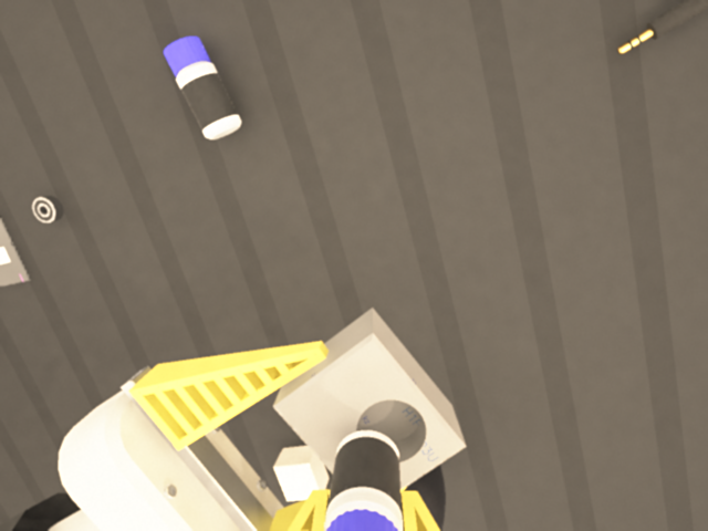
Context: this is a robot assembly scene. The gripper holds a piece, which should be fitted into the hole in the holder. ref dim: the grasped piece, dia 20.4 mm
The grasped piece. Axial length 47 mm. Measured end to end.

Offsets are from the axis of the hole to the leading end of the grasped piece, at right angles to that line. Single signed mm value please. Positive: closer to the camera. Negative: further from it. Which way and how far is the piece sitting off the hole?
-6.1

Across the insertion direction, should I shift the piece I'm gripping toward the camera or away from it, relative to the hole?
I should shift it toward the camera.

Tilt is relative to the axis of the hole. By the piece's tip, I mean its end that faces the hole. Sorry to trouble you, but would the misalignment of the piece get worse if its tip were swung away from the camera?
No

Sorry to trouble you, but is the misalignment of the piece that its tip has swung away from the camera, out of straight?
No

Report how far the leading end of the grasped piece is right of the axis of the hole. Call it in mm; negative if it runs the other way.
-7.9

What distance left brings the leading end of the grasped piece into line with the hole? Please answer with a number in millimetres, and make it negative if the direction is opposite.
-7.9

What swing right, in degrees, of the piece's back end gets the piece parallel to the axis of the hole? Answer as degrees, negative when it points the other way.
2

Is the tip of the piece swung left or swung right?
It's swung right.

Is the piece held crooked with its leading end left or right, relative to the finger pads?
Right
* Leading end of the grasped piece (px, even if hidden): (367,455)
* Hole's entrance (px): (391,432)
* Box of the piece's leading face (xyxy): [342, 432, 393, 476]
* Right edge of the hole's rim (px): (426,431)
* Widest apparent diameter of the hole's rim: 70 px
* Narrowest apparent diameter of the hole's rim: 63 px
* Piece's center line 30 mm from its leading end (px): (363,526)
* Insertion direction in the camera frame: [0.04, -0.20, 0.98]
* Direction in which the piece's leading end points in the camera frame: [0.07, -0.23, 0.97]
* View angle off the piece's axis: 36 deg
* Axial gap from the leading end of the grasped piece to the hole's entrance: 3.2 mm
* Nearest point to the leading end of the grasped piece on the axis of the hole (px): (391,437)
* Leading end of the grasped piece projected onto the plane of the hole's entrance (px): (367,449)
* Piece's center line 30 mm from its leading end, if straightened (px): (367,524)
